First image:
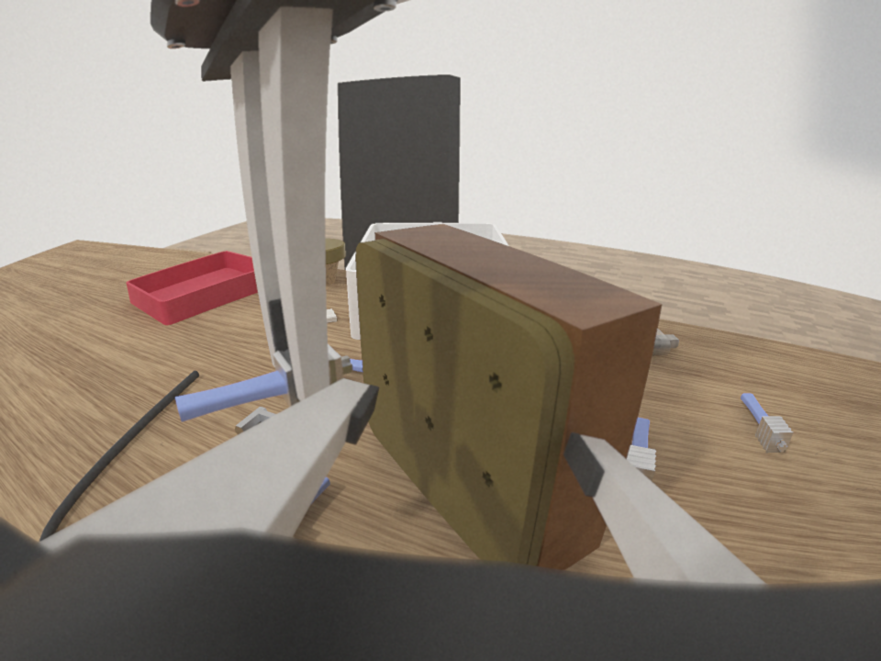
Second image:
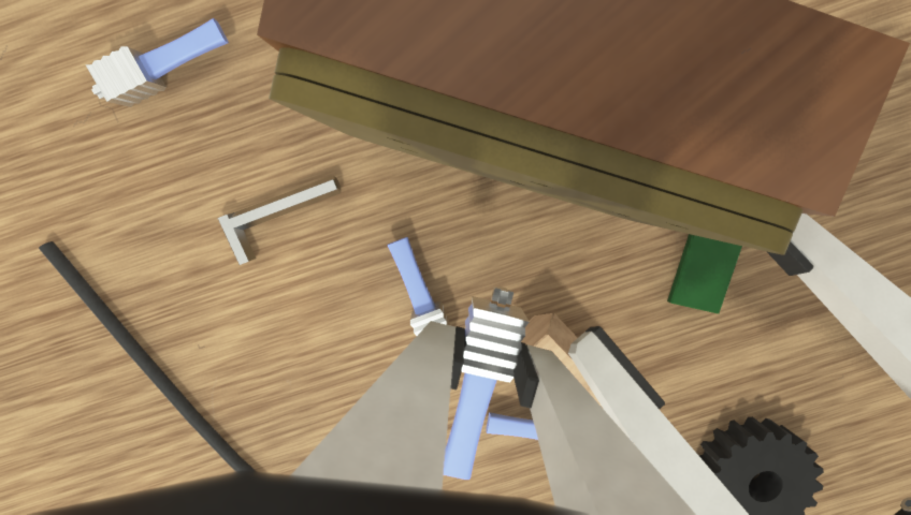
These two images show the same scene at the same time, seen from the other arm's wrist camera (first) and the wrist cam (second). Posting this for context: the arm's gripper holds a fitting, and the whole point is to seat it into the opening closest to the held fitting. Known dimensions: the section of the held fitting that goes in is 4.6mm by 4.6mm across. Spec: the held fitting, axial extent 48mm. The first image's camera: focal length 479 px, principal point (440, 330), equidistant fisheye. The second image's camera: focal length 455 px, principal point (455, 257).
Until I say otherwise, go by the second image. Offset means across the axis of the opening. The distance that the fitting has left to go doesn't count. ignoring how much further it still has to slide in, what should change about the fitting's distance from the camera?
make it closer

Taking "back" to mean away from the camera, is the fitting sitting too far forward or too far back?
too far back

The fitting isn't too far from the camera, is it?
Yes, it is.

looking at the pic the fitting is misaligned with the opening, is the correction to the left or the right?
to the right

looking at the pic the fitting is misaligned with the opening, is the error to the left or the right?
to the left

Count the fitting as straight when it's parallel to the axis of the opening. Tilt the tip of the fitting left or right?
Right
